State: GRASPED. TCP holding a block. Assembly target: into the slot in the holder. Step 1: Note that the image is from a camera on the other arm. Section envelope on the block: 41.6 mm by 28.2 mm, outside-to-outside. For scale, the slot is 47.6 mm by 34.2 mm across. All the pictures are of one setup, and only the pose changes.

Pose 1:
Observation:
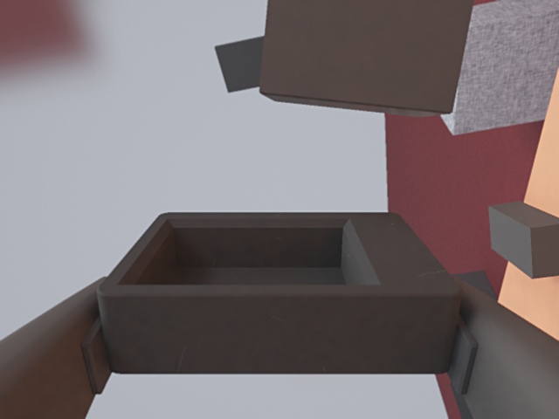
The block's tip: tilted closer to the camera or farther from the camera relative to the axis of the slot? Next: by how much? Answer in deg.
closer, 7°

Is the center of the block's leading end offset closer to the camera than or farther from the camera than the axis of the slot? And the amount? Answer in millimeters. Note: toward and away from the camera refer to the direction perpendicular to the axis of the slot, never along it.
farther, 16.2 mm

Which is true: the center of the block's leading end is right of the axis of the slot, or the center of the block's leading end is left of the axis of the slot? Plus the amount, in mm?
right, 22.5 mm

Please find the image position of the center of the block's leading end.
(349, 107)

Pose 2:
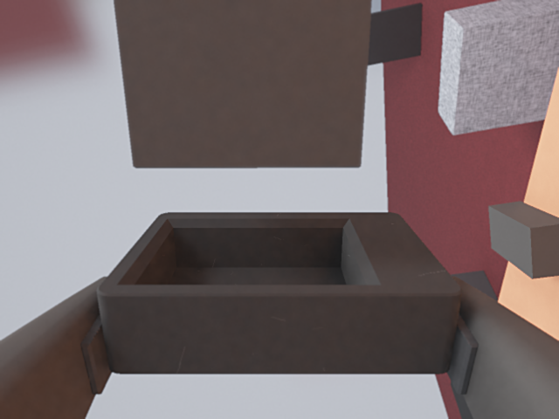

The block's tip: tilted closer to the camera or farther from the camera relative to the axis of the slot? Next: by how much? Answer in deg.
0°

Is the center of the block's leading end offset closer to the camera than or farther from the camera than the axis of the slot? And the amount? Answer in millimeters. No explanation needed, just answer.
closer, 2.7 mm

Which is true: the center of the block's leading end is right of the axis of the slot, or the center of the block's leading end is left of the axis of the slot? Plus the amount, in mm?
left, 0.1 mm

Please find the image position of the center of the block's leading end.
(252, 153)

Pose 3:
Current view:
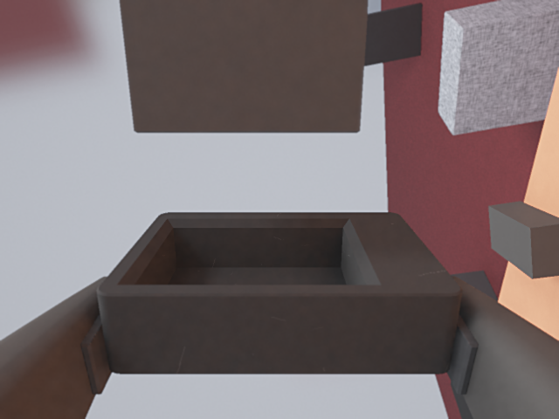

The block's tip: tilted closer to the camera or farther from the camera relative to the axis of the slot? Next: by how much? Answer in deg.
0°

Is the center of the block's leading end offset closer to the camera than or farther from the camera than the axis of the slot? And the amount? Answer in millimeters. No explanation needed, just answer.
0.0 mm

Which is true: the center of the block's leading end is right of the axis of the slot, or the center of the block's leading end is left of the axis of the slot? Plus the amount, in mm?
0.0 mm

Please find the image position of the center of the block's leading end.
(251, 123)

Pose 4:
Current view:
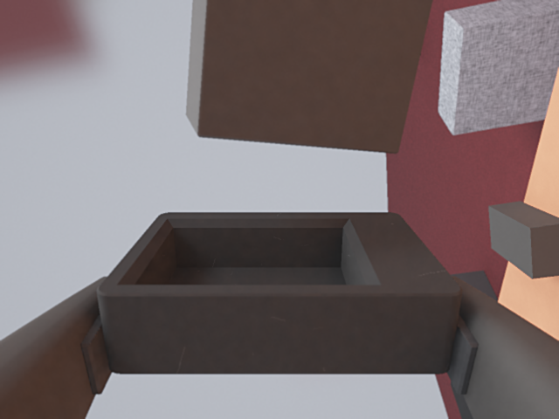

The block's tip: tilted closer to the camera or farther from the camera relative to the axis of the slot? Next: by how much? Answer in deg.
0°

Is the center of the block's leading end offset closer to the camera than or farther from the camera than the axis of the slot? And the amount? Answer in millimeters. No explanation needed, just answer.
farther, 2.6 mm

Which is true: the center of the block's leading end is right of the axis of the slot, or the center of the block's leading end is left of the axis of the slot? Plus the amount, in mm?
right, 7.2 mm

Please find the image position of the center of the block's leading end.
(284, 134)

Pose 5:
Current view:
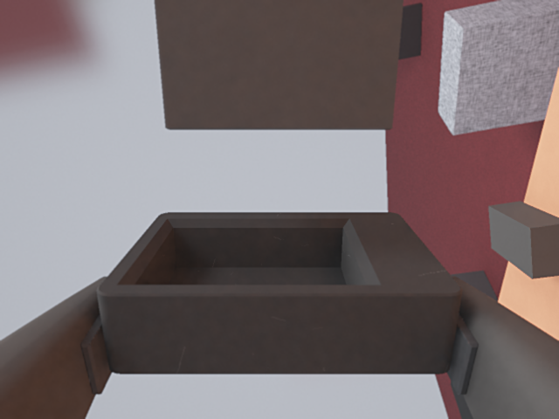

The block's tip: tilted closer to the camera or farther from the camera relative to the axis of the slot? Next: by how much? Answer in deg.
0°

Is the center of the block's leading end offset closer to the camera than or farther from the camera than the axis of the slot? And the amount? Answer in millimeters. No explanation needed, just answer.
closer, 0.3 mm

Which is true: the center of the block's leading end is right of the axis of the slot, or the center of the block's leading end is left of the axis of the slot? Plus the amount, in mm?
right, 5.9 mm

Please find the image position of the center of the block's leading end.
(279, 121)

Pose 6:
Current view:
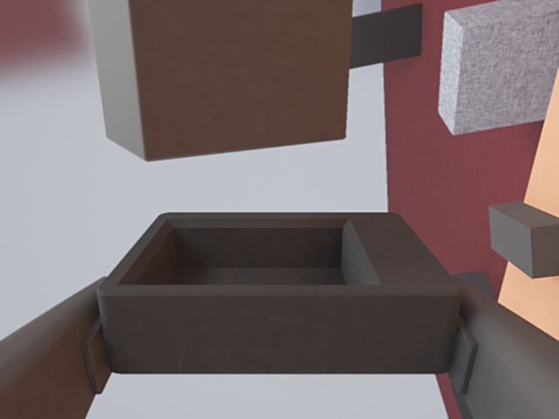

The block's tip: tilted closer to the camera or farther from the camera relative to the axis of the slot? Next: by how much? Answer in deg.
0°

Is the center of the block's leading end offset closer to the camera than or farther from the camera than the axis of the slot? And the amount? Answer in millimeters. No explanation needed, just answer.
closer, 3.5 mm

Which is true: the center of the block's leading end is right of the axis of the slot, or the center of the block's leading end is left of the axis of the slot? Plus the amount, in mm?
left, 5.7 mm

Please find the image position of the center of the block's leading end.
(225, 139)

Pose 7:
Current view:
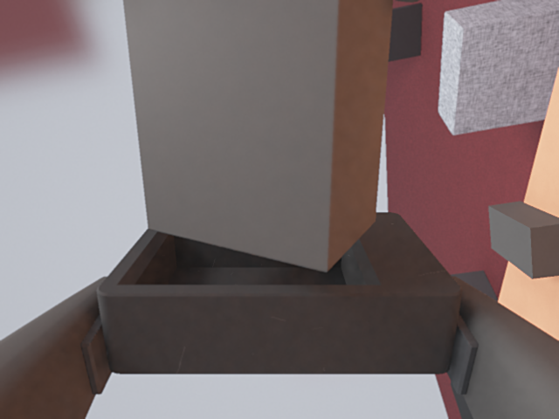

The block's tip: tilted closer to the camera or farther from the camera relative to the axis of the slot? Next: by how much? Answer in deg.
0°

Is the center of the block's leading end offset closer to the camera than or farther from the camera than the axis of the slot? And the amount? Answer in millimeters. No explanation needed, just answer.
closer, 5.6 mm

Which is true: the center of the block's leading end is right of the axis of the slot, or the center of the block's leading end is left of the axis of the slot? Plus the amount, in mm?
right, 2.4 mm

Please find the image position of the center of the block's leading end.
(264, 226)

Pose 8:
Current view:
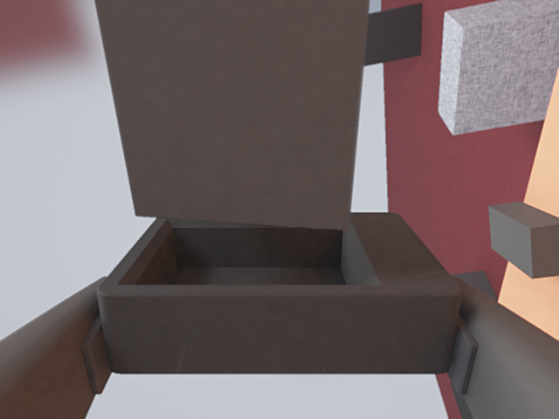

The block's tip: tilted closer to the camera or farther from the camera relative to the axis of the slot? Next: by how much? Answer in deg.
farther, 9°

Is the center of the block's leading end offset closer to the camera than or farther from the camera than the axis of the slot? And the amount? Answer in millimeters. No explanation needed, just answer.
closer, 3.0 mm

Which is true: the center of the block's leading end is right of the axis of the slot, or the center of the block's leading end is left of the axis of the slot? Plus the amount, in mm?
left, 0.1 mm

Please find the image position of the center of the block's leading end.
(252, 192)
